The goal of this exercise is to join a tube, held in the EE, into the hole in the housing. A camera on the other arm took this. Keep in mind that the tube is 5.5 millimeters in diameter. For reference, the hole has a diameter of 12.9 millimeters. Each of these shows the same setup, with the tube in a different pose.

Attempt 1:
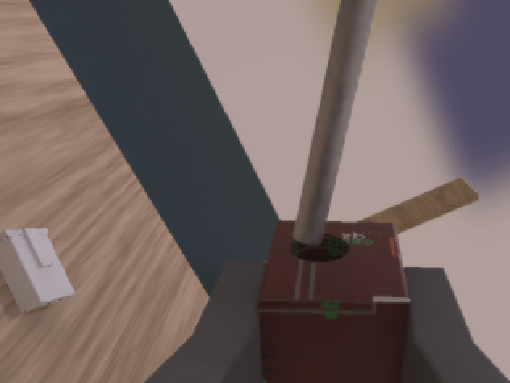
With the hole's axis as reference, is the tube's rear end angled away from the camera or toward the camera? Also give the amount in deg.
away, 2 degrees
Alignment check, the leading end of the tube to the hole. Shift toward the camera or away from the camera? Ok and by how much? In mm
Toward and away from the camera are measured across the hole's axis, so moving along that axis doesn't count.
away, 11.5 mm
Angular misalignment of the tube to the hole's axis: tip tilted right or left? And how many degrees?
left, 11 degrees

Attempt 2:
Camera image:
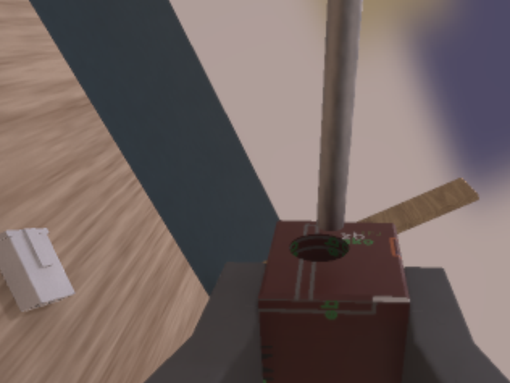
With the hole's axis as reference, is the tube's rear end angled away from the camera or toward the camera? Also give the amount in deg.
toward, 6 degrees
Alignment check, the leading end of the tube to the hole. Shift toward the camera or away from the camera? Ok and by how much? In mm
away, 3.6 mm
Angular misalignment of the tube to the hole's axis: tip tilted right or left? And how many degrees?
left, 2 degrees

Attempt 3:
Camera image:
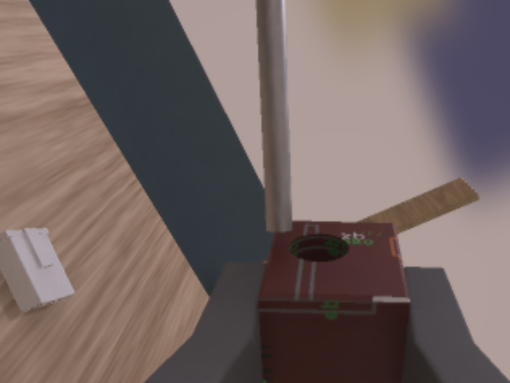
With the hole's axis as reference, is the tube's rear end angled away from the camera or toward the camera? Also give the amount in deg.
away, 17 degrees
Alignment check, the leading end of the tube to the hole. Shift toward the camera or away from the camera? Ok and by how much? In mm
toward, 1.2 mm
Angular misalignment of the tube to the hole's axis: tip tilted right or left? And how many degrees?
right, 1 degree

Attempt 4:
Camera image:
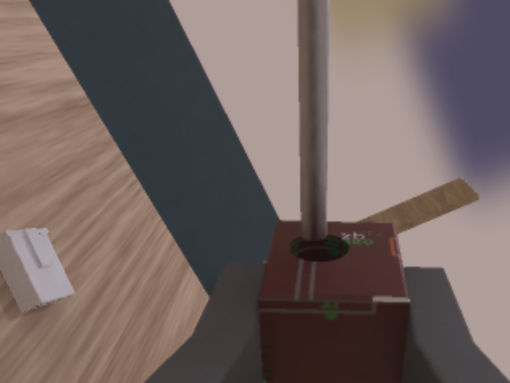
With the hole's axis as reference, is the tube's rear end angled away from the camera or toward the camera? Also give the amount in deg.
0 degrees
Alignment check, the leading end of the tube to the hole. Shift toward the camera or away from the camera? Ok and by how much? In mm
toward, 2.2 mm
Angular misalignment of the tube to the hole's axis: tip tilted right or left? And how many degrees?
0 degrees
